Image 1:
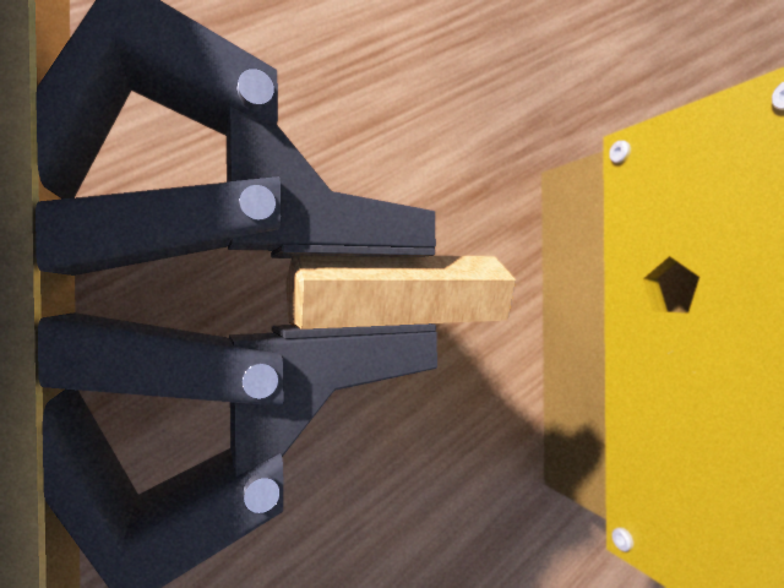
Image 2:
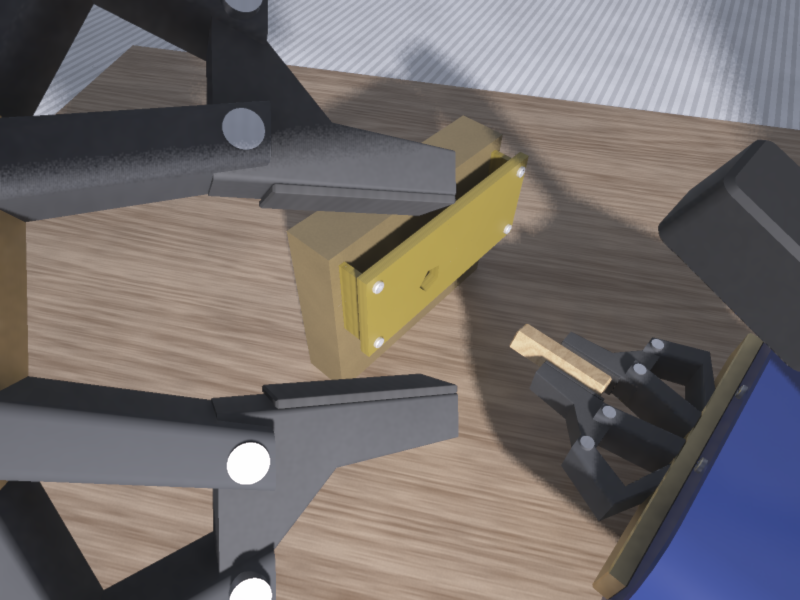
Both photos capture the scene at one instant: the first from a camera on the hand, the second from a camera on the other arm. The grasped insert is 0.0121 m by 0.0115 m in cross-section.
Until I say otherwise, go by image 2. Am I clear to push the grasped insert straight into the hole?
Yes. It's lined up and straight, so guide it straight in.
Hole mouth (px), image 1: (669, 287)
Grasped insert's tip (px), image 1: (497, 291)
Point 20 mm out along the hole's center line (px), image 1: (601, 288)
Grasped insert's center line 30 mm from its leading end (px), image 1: (340, 293)
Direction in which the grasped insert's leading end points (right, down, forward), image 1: [0.93, -0.01, 0.38]
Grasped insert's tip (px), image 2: (517, 336)
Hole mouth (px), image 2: (430, 278)
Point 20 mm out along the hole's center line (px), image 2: (467, 303)
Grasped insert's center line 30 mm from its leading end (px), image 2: (584, 380)
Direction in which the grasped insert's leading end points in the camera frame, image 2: [-0.75, -0.52, 0.41]
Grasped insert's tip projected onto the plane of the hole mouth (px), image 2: (430, 279)
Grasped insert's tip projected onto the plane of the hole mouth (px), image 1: (668, 288)
